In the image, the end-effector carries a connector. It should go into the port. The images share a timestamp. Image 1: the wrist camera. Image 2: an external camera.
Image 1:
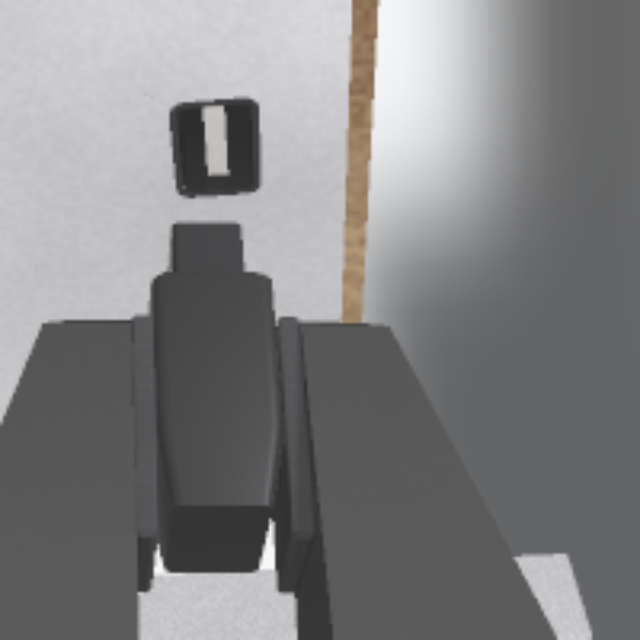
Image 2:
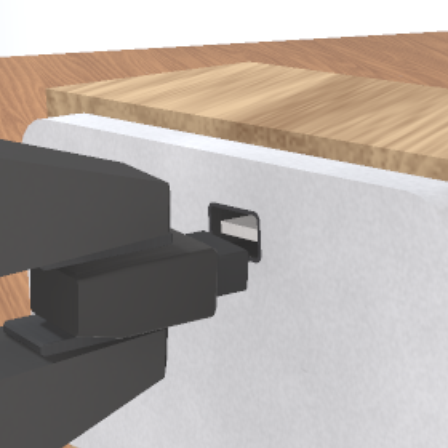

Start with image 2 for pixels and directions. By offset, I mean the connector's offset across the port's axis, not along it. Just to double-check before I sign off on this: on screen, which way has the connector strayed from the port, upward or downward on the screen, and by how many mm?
Downward, 3.4 mm

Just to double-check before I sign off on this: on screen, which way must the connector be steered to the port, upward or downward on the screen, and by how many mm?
Upward, 3.4 mm

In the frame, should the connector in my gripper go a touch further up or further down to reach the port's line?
up

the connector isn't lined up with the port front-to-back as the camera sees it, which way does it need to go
back, away from the camera

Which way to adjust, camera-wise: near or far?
Far.

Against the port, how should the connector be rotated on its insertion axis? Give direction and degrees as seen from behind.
Anticlockwise 7.5°

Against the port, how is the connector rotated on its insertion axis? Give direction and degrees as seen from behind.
Clockwise 7.5°

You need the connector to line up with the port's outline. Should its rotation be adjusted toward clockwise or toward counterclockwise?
It should be adjusted toward counterclockwise.
